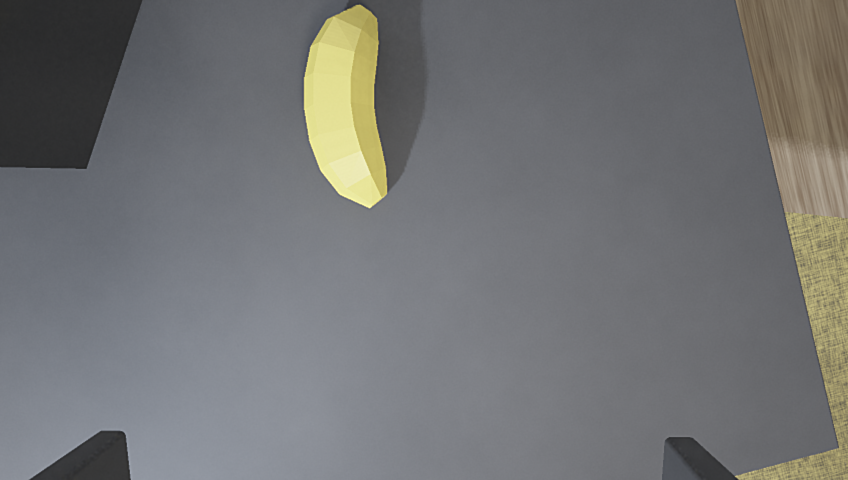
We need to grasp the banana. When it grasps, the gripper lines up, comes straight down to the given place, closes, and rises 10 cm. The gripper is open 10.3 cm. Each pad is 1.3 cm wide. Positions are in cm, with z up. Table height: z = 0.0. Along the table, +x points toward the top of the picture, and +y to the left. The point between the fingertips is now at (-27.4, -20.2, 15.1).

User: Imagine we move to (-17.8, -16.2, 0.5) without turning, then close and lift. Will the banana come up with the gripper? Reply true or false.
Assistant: true
